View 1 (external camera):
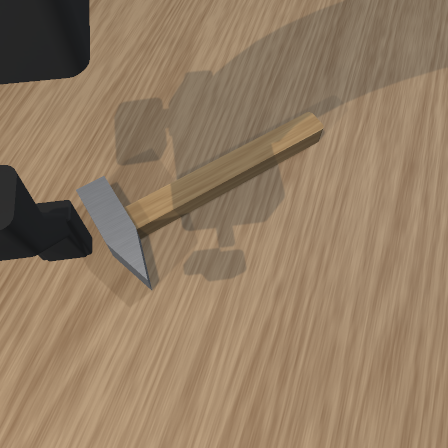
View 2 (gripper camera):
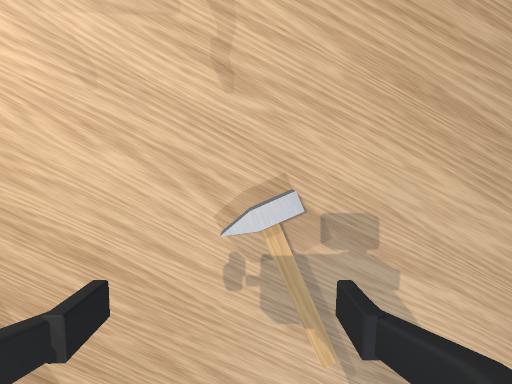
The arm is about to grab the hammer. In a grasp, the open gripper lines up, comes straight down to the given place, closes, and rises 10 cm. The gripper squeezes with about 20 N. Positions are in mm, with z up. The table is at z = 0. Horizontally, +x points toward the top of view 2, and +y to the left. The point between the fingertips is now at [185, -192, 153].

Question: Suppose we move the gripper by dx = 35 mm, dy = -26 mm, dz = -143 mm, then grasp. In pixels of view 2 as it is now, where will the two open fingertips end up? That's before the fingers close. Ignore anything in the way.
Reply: [216, 188] and [311, 189]

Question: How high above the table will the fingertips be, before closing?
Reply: 10 mm

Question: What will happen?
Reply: It slips out as the fingers close.

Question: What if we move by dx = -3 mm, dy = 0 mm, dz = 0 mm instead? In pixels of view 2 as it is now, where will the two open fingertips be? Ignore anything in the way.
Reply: [110, 305] and [335, 304]

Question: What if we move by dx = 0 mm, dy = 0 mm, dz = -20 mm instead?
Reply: [132, 277] and [322, 277]
